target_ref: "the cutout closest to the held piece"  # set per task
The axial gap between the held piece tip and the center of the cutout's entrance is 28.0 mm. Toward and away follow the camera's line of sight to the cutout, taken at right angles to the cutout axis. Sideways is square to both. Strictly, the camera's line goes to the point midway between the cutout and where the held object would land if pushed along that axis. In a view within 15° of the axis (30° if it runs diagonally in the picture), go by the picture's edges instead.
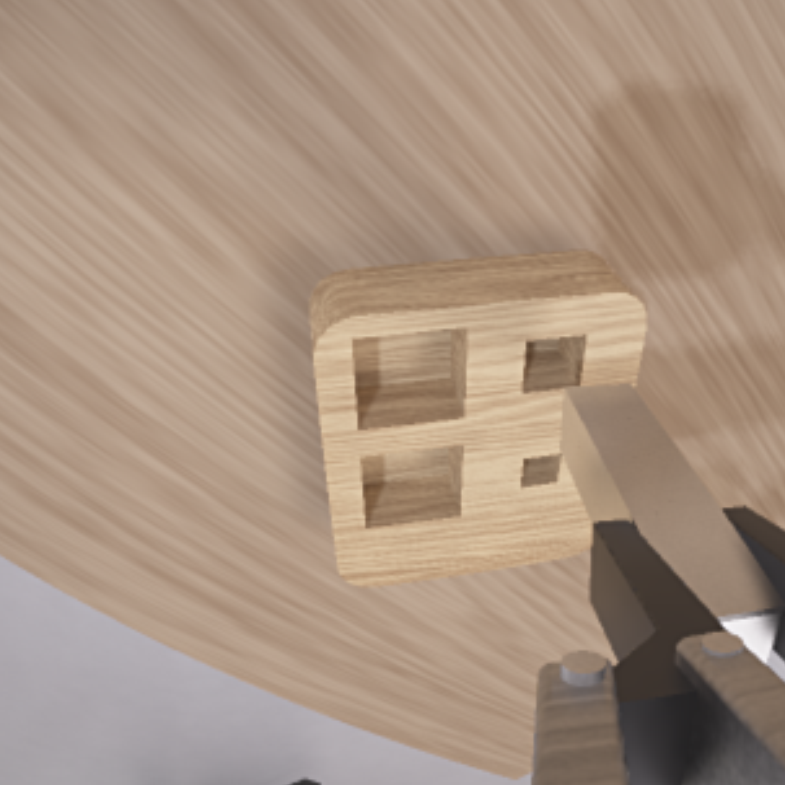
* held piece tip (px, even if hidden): (594, 415)
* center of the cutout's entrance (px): (554, 364)
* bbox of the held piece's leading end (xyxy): [561, 384, 627, 445]
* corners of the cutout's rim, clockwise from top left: (526, 341), (587, 334), (580, 386), (521, 394)
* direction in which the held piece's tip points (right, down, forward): [-0.02, -0.34, 0.94]
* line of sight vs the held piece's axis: 31.0°
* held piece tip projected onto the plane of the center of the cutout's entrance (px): (556, 349)
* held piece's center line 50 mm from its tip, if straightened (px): (685, 579)

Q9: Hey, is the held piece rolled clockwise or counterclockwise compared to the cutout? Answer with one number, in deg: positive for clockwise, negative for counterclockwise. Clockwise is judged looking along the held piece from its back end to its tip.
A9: +0.4

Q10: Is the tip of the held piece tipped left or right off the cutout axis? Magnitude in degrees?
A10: right, 0.1°

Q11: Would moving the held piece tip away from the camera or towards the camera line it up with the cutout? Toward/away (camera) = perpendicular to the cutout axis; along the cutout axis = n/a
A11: away

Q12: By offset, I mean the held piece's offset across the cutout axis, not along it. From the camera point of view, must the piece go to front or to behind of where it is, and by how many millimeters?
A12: To behind, 4.1 mm

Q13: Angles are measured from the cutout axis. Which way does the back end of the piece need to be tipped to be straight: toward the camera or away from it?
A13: The back end needs to be tipped away from the camera.

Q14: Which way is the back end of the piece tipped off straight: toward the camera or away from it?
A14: The back end is tipped toward the camera.

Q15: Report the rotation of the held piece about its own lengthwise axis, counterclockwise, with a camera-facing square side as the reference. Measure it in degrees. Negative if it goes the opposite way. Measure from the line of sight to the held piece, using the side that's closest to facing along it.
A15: -30.8
